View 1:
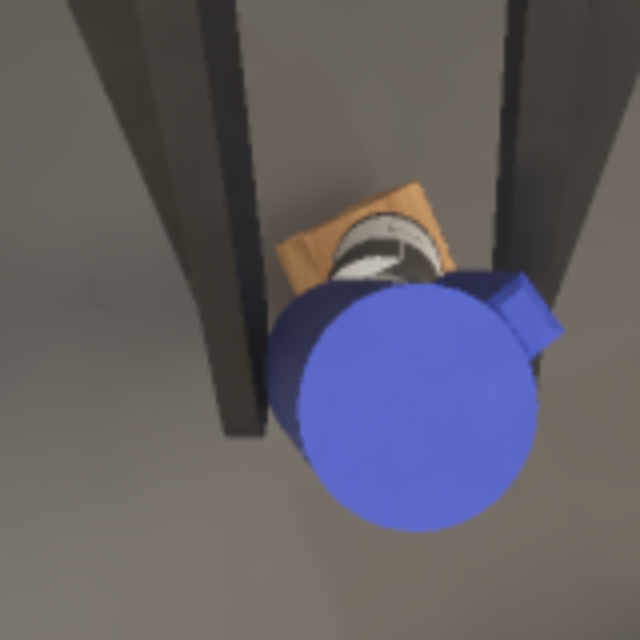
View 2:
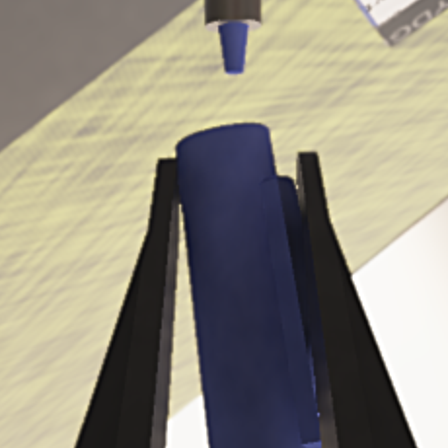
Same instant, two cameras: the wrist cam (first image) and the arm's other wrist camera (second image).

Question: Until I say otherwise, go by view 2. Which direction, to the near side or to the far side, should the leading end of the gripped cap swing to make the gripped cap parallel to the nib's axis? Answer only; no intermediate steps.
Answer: near side
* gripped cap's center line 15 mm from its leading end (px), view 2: (241, 276)
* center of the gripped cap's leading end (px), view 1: (351, 371)
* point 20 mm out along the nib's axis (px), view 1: (373, 407)
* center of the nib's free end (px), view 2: (234, 72)
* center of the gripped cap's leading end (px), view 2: (222, 136)
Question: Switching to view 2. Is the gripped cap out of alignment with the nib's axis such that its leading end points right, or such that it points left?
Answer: left
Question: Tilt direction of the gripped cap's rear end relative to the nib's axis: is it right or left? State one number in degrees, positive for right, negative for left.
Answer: 7.6
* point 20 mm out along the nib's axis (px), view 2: (238, 254)
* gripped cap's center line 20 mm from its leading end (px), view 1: (388, 393)
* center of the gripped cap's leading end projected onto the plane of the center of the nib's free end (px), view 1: (354, 355)
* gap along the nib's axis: 7 mm
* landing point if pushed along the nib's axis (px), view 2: (221, 73)
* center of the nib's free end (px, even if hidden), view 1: (378, 357)
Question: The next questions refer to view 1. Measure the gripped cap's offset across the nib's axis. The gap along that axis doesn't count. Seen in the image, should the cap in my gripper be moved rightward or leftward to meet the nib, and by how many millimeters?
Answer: Rightward, 2 mm
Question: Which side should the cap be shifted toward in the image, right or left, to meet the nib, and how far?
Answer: Right, 2 mm
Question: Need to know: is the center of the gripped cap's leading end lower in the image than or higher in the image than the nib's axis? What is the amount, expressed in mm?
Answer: 0 mm
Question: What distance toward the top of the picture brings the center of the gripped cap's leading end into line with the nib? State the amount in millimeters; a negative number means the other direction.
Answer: 0
